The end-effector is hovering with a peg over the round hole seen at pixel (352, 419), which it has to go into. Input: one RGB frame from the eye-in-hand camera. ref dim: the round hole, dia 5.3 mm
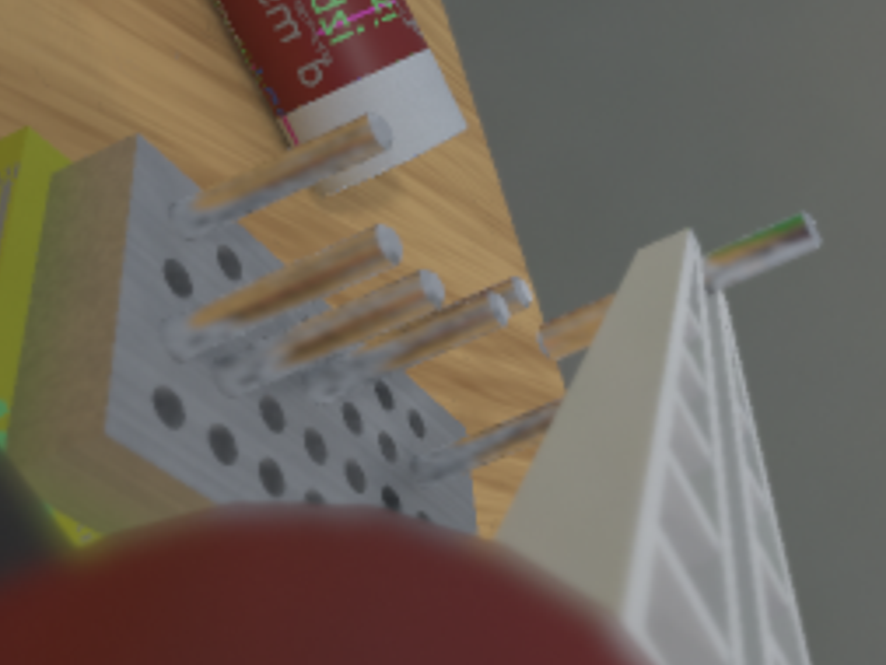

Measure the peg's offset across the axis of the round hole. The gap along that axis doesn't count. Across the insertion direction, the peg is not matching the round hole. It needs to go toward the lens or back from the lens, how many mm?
Back from the lens, 11 mm.
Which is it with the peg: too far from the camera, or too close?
Too close to the camera, 11 mm.
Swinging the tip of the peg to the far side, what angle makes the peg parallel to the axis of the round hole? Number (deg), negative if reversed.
0
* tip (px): (543, 345)
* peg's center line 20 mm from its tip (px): (682, 285)
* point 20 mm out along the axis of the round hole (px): (476, 366)
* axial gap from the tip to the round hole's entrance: 33 mm
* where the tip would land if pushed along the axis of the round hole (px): (320, 439)
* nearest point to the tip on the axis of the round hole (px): (561, 329)
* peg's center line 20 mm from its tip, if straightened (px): (683, 285)
